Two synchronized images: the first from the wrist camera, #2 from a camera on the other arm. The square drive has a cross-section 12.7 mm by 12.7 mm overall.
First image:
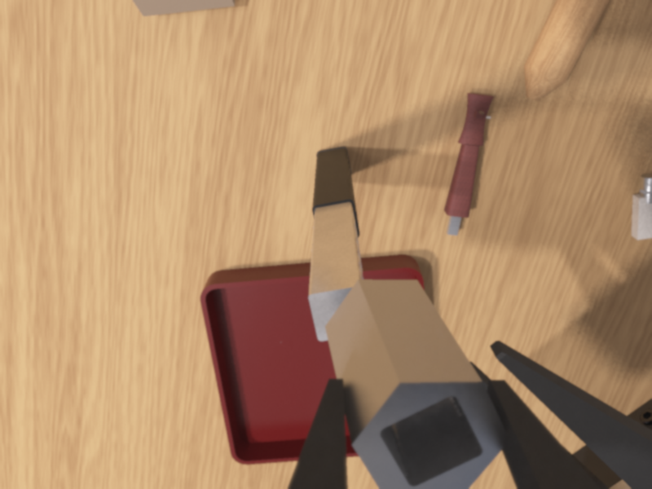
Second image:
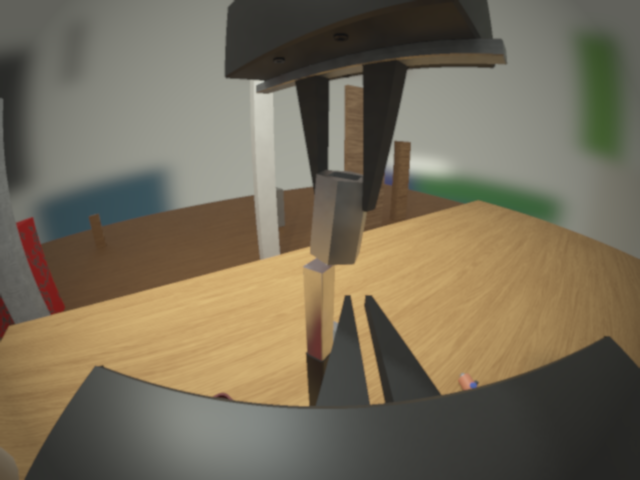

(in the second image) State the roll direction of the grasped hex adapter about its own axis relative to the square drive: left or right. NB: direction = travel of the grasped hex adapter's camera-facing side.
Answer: right
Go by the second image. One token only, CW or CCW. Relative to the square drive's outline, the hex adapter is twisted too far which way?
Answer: CCW
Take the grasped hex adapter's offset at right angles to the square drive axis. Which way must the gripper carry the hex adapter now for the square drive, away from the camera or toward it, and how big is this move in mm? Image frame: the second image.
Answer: Away from the camera, 5 mm.
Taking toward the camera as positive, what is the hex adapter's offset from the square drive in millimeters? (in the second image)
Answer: 5 mm
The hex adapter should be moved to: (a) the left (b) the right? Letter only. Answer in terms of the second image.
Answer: a
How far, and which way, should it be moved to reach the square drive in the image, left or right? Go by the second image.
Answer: 8 mm left
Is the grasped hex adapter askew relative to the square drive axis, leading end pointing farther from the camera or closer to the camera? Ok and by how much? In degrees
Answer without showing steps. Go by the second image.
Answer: 4° farther
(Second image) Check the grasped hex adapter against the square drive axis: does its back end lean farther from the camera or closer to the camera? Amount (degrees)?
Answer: 4° closer
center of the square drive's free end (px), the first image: [339, 314]
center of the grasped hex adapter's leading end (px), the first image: [382, 325]
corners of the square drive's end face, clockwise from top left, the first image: [307, 294], [361, 285], [370, 333], [318, 341]
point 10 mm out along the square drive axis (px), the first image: [340, 336]
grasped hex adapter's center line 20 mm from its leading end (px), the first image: [404, 376]
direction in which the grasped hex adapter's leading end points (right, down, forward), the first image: [-0.11, -0.35, 0.93]
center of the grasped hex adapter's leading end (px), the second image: [335, 253]
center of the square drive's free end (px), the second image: [319, 265]
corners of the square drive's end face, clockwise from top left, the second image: [302, 266], [316, 257], [335, 263], [322, 273]
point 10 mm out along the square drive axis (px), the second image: [319, 247]
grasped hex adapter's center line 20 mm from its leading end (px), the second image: [340, 215]
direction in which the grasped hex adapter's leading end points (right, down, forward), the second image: [-0.09, 0.89, 0.44]
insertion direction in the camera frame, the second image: [0.00, 0.93, 0.38]
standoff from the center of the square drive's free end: 9 mm
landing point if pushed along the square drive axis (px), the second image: [334, 269]
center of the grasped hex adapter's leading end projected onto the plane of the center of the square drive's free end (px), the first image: [379, 306]
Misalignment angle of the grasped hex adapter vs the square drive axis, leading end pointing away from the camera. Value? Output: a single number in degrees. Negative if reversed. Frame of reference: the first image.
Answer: 0
